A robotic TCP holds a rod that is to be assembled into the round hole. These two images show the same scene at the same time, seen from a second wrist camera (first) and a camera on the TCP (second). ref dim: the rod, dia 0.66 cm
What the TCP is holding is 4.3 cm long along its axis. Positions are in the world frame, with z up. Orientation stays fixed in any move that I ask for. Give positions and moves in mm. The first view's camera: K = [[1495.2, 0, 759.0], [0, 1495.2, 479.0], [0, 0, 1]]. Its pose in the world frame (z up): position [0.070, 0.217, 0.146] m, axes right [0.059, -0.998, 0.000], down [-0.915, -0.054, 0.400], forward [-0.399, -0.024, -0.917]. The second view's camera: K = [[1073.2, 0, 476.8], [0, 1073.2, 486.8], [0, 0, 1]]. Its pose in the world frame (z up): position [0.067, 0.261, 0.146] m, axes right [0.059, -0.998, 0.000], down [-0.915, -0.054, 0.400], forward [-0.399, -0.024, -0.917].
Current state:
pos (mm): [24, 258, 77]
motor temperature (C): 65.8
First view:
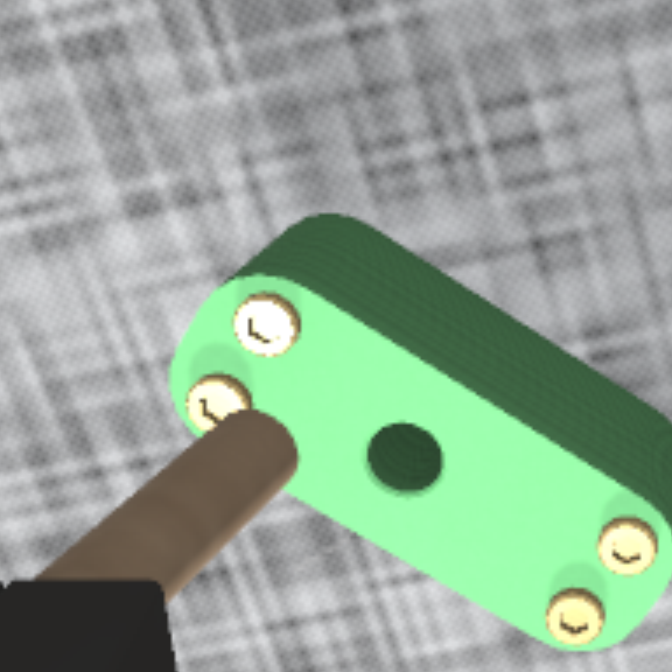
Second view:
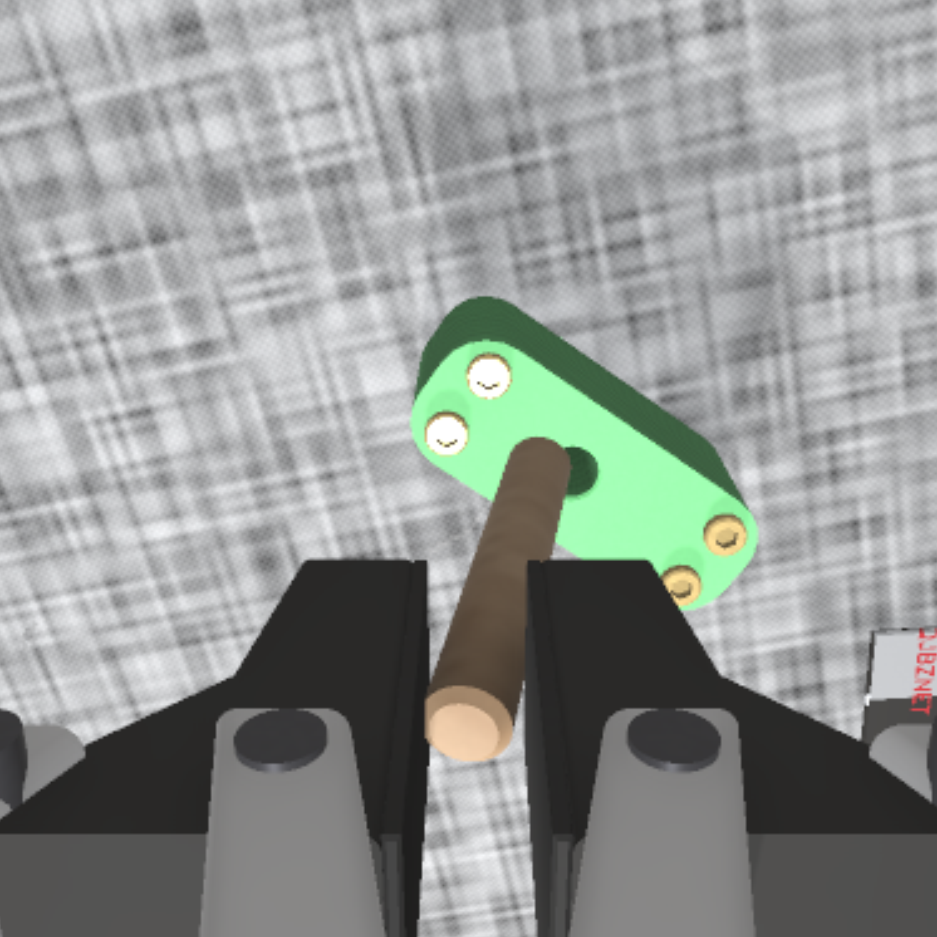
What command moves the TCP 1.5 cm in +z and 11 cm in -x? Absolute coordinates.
[-86, 258, 92]
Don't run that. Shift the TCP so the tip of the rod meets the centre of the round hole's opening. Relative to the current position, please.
[-9, -6, -20]
